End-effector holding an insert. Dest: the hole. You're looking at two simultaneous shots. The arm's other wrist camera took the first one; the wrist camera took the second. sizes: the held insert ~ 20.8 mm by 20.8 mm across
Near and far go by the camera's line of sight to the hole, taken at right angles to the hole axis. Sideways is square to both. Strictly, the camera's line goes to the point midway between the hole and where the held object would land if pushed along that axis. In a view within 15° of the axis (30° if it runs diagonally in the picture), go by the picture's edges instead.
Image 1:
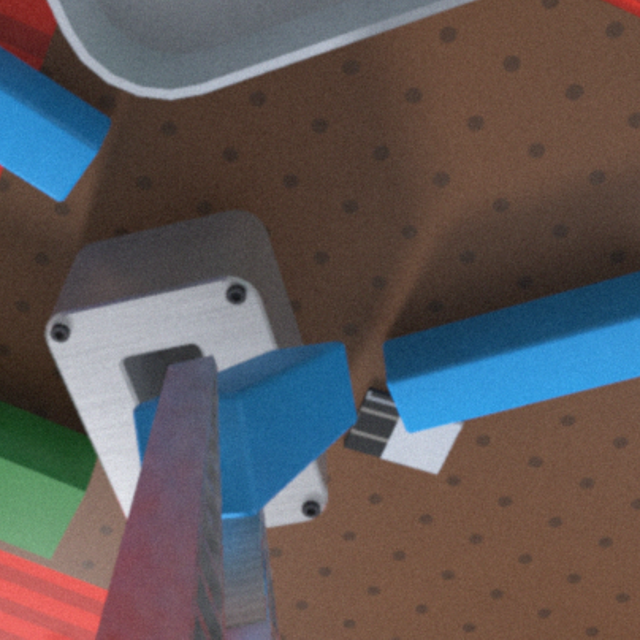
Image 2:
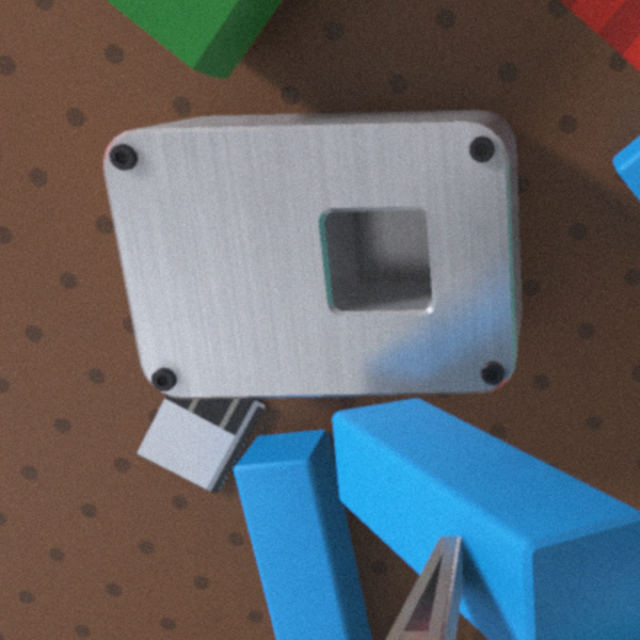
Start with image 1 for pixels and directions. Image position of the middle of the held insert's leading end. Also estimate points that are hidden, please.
(311, 386)

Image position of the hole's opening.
(171, 384)

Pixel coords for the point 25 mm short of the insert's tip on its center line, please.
(285, 402)

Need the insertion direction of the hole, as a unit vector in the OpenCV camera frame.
[0.09, -0.42, 0.90]

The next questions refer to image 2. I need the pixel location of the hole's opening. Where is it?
(378, 262)

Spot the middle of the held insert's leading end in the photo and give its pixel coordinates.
(380, 449)

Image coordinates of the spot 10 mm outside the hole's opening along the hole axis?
(369, 273)

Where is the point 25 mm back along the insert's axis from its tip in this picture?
(425, 480)

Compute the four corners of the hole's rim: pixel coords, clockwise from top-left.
(321, 212), (425, 210), (432, 310), (332, 312)

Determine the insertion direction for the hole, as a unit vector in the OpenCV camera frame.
[0.00, -0.35, 0.94]

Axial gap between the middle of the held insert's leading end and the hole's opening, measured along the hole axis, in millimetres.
11 mm

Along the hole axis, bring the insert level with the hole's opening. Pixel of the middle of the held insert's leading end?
(389, 428)

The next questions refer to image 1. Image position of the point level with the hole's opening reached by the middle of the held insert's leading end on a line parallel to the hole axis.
(311, 359)

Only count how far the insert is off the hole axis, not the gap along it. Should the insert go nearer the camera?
No

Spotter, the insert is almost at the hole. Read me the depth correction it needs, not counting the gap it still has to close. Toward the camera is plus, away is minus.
-14 mm

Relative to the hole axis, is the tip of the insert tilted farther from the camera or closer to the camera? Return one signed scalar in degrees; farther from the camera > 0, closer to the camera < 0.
27.2

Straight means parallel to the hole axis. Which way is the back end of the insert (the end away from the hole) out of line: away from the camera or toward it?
Toward it

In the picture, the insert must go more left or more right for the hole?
More left

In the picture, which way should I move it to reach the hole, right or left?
left

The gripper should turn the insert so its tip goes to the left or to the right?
So the tip goes to the left.

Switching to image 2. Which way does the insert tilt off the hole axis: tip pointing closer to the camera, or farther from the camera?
farther

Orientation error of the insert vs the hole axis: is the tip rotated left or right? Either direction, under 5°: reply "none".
left

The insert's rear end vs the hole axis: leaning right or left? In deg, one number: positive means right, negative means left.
22.0
